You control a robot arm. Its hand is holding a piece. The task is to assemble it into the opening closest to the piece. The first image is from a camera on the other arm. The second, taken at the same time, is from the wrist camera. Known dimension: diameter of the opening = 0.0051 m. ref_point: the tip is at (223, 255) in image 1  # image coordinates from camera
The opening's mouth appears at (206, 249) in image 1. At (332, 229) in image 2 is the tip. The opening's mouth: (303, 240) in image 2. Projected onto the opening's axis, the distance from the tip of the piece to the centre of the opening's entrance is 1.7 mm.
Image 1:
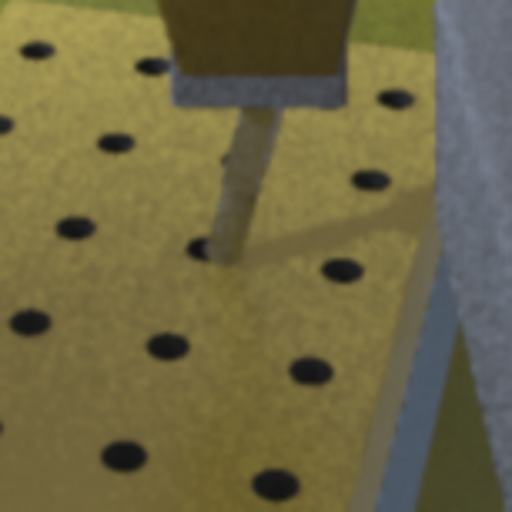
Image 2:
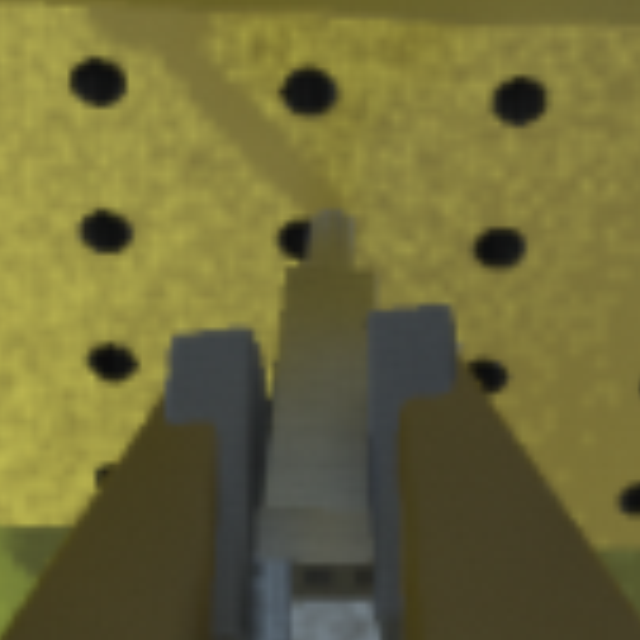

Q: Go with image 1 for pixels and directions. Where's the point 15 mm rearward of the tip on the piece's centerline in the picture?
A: (249, 158)
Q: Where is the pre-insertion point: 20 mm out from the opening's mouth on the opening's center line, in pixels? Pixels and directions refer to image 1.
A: (206, 114)
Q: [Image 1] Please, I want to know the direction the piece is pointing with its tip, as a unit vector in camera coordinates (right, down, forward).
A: [-0.14, 0.81, 0.56]
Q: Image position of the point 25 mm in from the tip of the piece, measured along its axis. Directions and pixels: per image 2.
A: (325, 358)
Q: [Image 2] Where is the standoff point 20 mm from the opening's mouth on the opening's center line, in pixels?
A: (297, 377)
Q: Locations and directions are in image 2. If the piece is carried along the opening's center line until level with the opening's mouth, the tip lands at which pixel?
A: (333, 218)
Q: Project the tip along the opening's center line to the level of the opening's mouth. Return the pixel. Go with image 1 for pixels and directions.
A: (223, 266)
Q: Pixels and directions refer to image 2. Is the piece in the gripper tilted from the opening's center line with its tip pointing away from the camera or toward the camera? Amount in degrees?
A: 12° away
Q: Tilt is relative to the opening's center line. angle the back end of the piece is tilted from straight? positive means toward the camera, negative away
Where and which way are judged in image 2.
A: +12°
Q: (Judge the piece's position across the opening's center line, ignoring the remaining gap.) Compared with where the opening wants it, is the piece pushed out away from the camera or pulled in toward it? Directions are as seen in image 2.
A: Pulled in
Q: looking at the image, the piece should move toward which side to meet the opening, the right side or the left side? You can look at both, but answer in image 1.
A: the left side
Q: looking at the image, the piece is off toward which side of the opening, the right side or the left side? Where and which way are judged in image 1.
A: the right side
